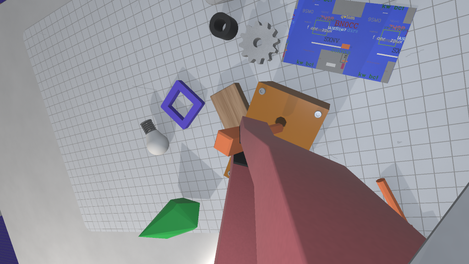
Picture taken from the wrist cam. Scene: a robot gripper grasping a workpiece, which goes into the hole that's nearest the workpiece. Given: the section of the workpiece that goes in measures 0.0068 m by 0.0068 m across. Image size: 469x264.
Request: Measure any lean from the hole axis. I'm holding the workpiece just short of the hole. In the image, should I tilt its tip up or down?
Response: Up
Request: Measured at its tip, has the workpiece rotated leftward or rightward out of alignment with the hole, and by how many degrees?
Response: Rightward, 14°
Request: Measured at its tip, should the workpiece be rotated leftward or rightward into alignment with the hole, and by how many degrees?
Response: Leftward, 14°
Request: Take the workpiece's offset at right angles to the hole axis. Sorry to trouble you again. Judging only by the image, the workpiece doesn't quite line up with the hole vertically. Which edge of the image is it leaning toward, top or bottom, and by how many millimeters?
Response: Bottom, 3.4 mm
